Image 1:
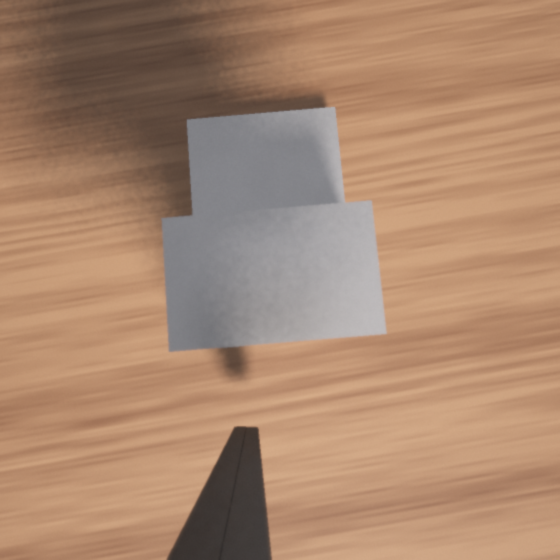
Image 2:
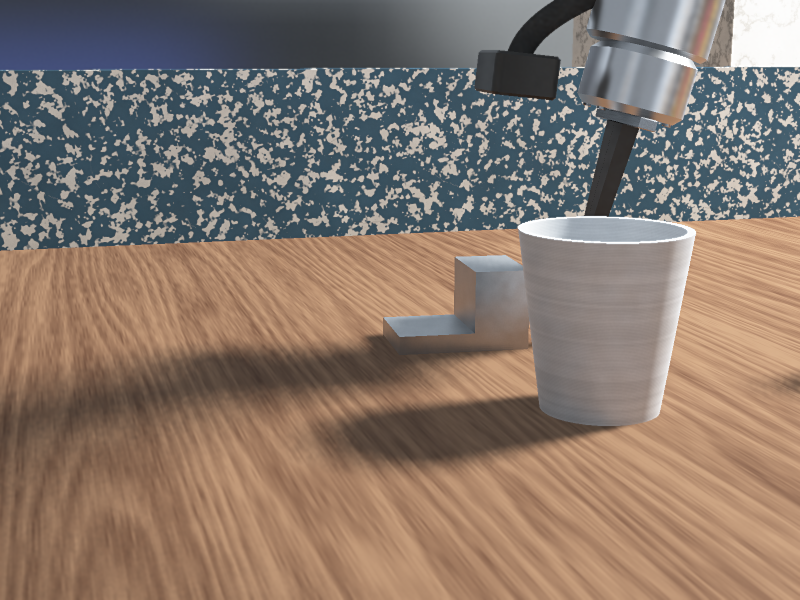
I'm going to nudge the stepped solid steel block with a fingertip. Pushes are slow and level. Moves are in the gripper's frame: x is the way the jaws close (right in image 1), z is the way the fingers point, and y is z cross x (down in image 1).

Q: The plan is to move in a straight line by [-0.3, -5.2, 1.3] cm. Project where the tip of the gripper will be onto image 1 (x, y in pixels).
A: [244, 251]

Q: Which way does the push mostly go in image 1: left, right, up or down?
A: up

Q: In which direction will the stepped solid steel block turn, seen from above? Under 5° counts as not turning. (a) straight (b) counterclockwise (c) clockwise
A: c

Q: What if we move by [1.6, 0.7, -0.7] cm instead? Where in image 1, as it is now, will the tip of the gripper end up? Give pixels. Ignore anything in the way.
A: [300, 475]

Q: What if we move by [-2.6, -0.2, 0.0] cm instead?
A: [156, 426]
